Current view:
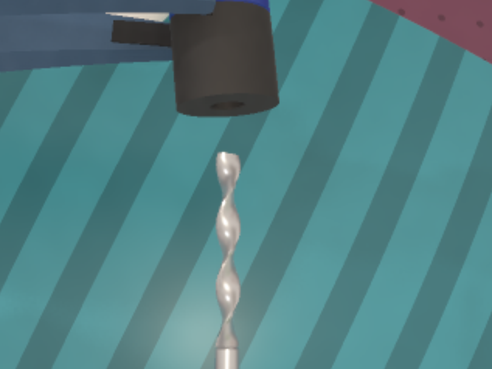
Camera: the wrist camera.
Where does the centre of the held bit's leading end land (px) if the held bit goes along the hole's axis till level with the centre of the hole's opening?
[224, 109]

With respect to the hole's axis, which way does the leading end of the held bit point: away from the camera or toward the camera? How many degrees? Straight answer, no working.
away, 6.2 degrees

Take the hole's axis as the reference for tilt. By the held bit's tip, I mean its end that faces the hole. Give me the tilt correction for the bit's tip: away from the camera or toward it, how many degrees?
Toward the camera, 6.2°

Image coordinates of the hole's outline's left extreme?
[211, 107]

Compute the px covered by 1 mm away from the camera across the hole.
1.2

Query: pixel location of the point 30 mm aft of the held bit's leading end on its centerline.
[227, 315]

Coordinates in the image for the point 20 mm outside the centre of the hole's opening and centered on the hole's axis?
[235, 212]

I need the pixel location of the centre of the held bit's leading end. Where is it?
[228, 154]

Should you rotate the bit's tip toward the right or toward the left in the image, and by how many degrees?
Toward the left, 3.8°

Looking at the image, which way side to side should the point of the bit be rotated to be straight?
Left

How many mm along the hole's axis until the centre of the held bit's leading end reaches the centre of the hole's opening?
9 mm

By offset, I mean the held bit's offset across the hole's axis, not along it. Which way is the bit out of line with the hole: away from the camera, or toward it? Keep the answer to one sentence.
It is out of line away from the camera.

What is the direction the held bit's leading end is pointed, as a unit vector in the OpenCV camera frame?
[0.02, -1.00, 0.04]

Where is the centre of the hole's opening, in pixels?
[227, 106]
